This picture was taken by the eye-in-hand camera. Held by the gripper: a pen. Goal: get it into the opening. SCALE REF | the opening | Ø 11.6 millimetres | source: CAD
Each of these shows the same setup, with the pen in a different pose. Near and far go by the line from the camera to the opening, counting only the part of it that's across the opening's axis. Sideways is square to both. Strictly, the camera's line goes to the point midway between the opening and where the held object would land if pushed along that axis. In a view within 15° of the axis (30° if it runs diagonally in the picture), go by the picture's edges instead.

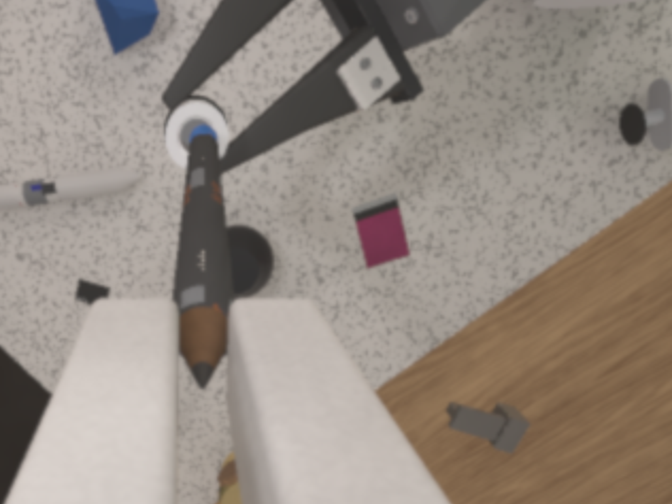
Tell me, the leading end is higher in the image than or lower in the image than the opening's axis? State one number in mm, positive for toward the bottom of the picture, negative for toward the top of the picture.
0
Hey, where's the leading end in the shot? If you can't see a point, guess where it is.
[203, 139]

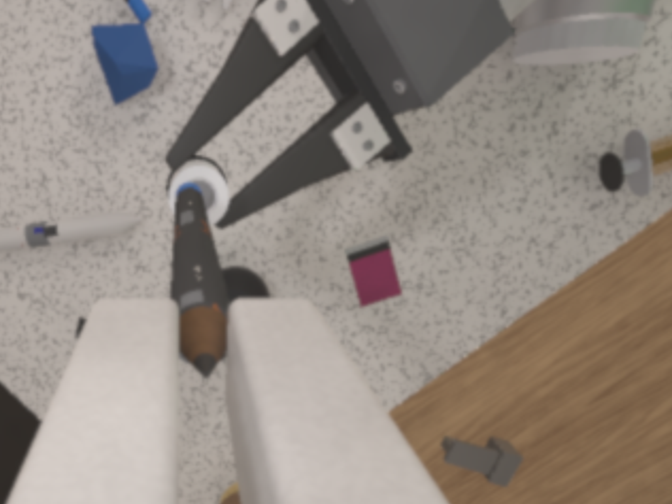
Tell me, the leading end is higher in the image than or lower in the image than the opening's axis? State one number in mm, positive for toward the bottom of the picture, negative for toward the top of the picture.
-2
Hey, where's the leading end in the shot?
[188, 196]

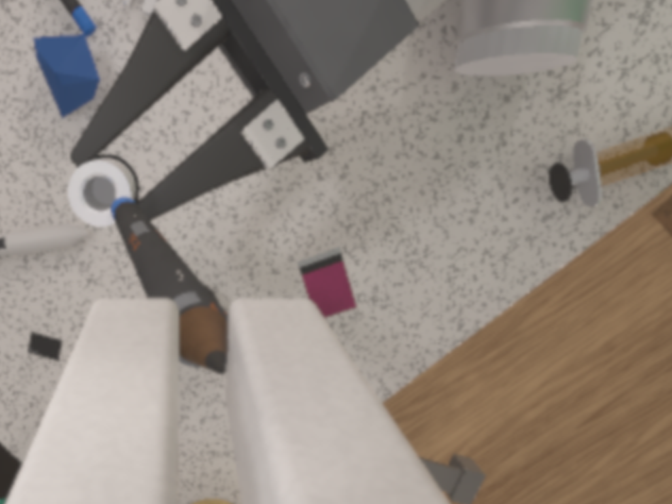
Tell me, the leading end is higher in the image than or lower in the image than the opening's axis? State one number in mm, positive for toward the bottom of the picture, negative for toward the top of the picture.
+5
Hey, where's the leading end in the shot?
[124, 210]

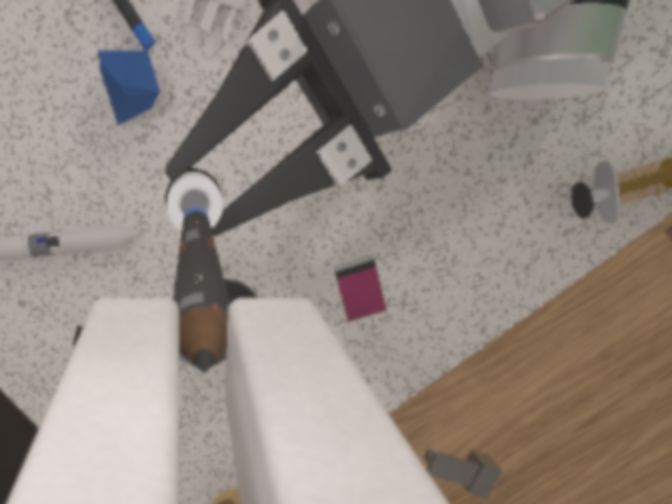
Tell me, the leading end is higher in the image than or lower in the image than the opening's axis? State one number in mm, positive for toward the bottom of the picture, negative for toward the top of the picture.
+3
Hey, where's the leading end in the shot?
[196, 220]

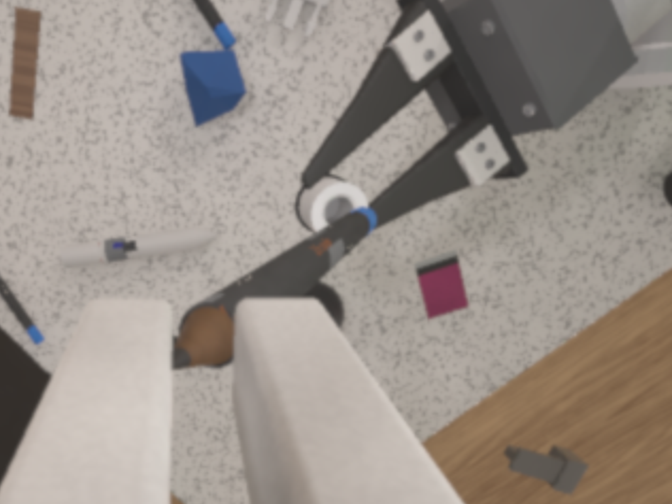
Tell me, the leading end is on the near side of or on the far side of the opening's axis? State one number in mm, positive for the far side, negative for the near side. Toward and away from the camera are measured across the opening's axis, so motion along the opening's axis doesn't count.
-1
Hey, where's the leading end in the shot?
[362, 221]

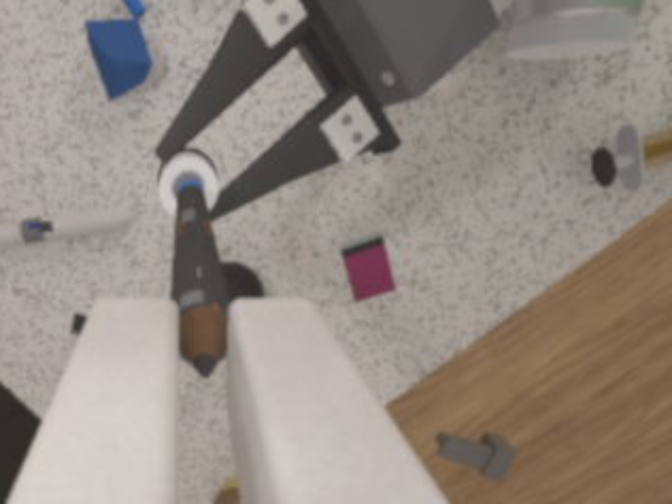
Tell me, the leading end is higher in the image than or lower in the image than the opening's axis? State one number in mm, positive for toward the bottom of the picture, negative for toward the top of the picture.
0
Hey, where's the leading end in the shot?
[190, 193]
